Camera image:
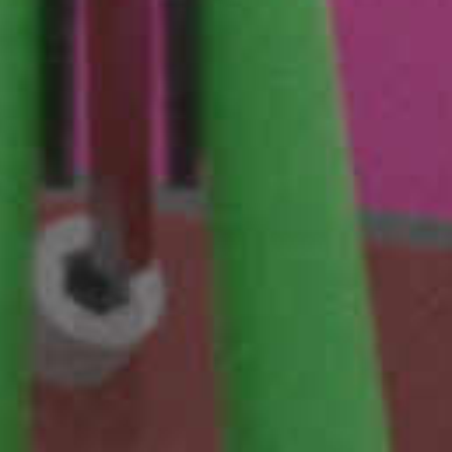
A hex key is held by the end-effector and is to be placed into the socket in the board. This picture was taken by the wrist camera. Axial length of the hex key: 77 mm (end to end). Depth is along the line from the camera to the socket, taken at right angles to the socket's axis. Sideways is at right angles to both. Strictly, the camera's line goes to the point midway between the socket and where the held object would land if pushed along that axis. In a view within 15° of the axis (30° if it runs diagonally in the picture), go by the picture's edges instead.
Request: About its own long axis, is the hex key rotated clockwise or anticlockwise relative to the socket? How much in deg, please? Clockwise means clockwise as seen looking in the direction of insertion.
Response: 4° clockwise

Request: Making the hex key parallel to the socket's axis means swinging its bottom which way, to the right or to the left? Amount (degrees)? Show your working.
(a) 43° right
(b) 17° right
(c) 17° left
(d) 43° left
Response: Bottom at (121, 254)
20 mm back along its center line: (119, 88)
If it were straight, that would be at (241, 98)
The difference has a component of 102.0 px to the left
At about 17.54 px/mm, that's 102.0 / 17.54 = 5.8 mm
Its rear end leans asin(5.8 / 20) = 17° that way, so its bottom points to the right
Answer: c

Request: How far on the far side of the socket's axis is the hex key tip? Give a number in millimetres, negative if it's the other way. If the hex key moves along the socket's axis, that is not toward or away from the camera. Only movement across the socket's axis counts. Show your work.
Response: Bottom at (121, 254), socket at (96, 279)
Gap along the axis ≈ 2.5 mm
Pushed straight in, it lands at (107, 272)
Its miss has a component of 12.3 px further from the camera
Scale that way ≈ 13.03 px/mm
Offset = 12.3 / 13.03 = 0.9 mm
Answer: 0.9

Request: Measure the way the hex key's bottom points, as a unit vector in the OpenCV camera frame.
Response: [0.07, 0.64, 0.76]

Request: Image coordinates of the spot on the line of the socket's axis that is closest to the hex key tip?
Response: (110, 262)
